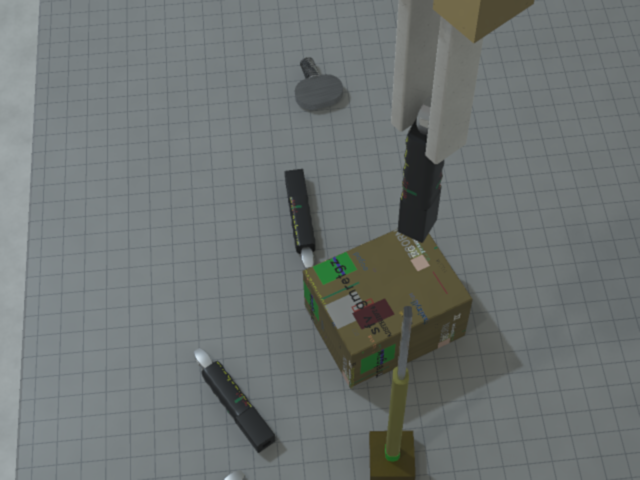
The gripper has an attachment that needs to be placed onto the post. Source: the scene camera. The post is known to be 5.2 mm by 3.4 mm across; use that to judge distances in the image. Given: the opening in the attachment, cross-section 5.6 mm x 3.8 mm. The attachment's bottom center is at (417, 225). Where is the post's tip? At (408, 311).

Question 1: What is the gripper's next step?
Twist the attachment 30° anticlockwise, as seen from its rear end. Move the attachment 1.3 mm toward the viewer. Then guide it straight on.
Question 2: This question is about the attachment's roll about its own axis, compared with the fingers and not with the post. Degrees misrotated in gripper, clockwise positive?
-21°
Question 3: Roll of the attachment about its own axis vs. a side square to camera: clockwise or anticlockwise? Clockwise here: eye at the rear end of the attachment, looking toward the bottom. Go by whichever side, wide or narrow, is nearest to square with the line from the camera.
clockwise
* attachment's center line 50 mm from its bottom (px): (426, 141)
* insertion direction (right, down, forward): [0.02, 0.53, 0.85]
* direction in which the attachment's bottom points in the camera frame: [0.02, 0.53, 0.85]
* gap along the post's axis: 64.0 mm
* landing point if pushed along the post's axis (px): (408, 308)
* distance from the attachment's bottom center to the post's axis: 1.3 mm
